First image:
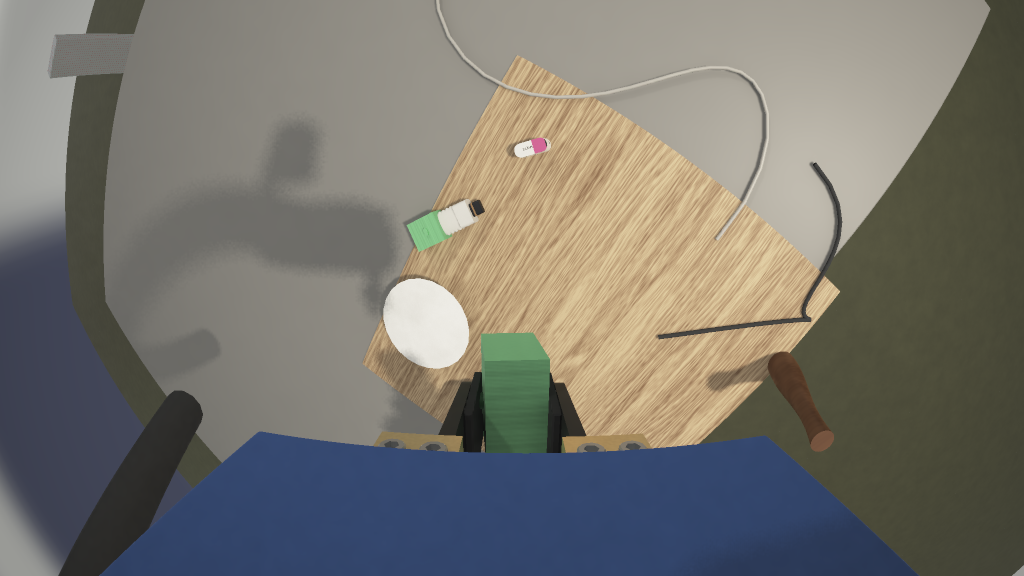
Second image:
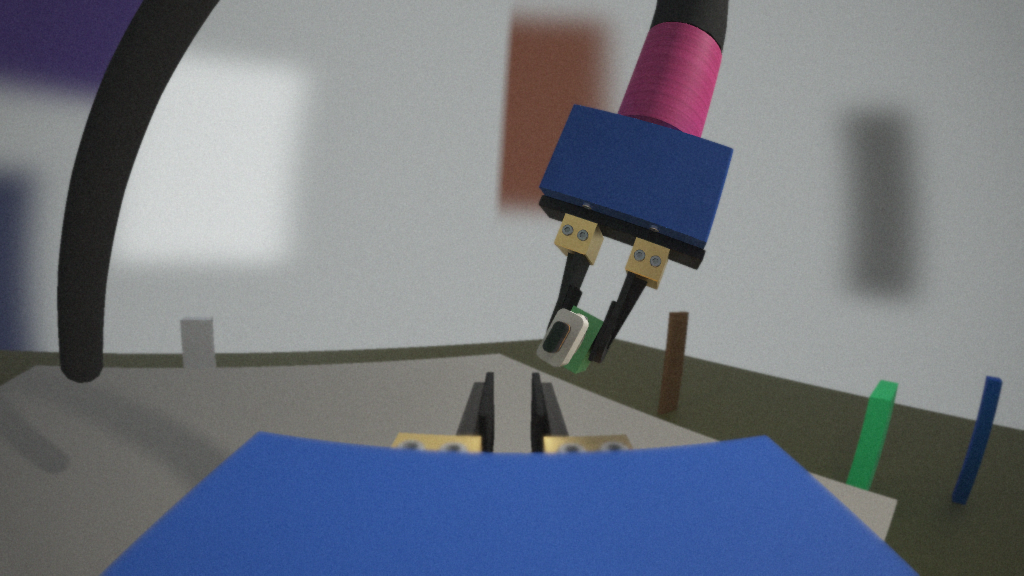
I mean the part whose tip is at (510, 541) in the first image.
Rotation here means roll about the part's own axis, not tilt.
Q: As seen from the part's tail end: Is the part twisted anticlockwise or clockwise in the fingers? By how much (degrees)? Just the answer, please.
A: Anticlockwise, 6 deg

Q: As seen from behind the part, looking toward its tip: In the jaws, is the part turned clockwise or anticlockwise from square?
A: Anticlockwise

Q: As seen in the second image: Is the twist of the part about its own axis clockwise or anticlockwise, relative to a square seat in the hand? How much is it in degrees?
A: Clockwise, 6 deg
